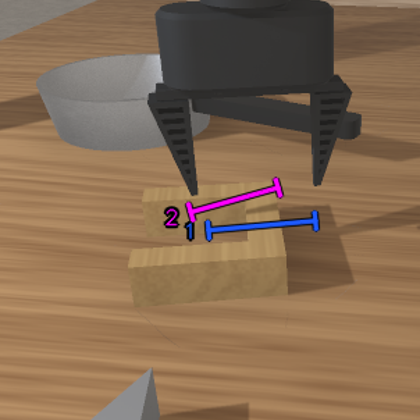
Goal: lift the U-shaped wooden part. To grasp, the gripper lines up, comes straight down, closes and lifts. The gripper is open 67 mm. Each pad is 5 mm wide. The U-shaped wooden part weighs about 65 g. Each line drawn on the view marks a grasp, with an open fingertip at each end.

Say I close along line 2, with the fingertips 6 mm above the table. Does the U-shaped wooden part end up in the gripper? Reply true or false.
false
